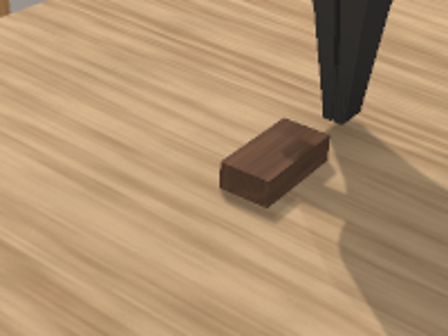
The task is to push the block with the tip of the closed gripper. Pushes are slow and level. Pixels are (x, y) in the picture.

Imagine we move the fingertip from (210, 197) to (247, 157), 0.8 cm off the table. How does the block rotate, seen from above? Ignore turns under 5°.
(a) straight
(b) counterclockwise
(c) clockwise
c
